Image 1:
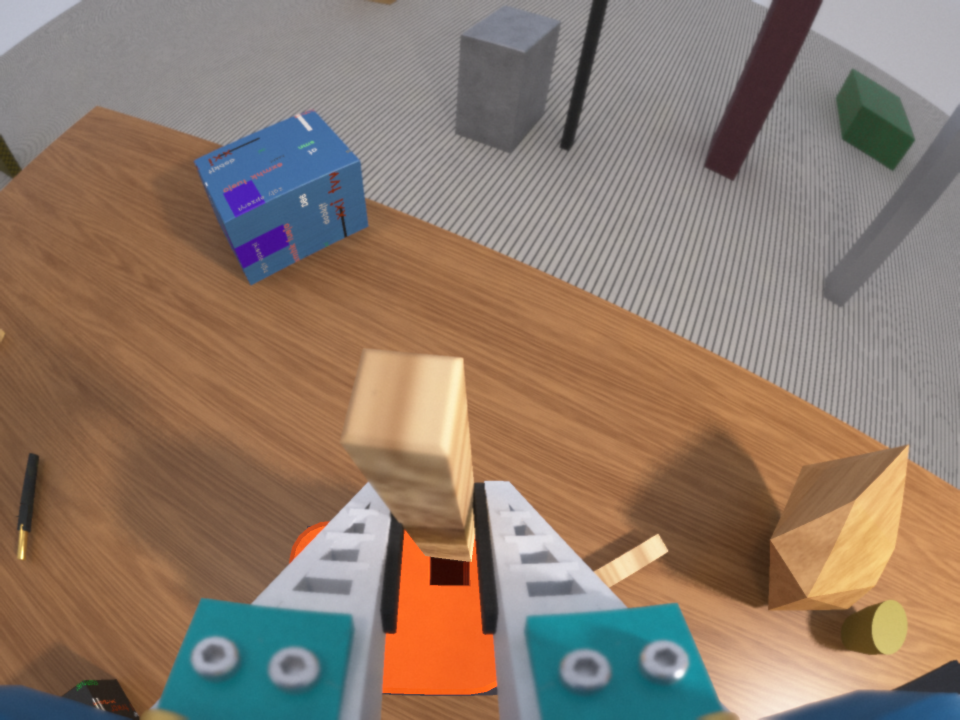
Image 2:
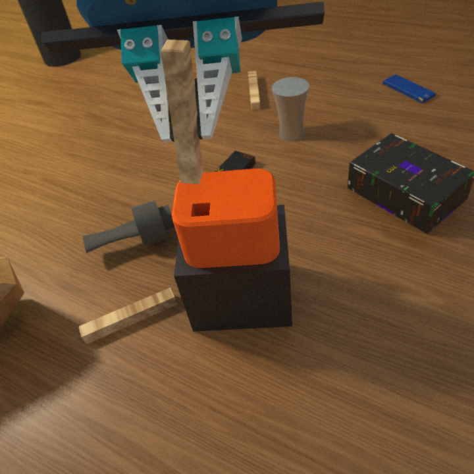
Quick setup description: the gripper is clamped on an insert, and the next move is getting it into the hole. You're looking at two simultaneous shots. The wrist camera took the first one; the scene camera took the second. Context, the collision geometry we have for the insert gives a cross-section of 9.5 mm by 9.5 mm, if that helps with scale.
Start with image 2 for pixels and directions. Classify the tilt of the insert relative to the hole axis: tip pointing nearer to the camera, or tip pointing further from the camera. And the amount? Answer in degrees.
1° further
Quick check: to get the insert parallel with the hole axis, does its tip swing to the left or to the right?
Right
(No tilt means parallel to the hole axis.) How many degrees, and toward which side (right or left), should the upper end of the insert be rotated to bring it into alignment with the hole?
5° to the left
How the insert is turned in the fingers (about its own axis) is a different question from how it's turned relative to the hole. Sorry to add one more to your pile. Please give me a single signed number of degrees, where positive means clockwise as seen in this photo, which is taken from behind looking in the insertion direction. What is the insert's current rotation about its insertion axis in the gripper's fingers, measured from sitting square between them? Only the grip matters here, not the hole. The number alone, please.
8
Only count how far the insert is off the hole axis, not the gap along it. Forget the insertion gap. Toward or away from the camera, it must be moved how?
Away from the camera
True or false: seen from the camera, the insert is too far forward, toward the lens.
True
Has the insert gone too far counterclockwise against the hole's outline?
No
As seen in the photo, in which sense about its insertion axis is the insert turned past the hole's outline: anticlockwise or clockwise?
clockwise
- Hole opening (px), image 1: (449, 566)
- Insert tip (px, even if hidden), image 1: (451, 537)
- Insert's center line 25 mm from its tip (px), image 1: (441, 510)
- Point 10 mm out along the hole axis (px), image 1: (450, 561)
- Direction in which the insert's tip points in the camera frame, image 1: [0.01, 0.49, 0.87]
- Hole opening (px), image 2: (200, 209)
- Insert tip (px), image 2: (192, 178)
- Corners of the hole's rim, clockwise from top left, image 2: (192, 203), (210, 202), (209, 215), (191, 216)
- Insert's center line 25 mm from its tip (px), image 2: (186, 136)
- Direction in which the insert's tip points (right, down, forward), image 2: [0.02, 0.67, 0.74]
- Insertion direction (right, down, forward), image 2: [0.11, 0.67, 0.73]
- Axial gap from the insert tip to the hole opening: 24.7 mm
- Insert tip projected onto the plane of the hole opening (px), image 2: (200, 213)
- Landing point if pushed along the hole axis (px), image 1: (449, 554)
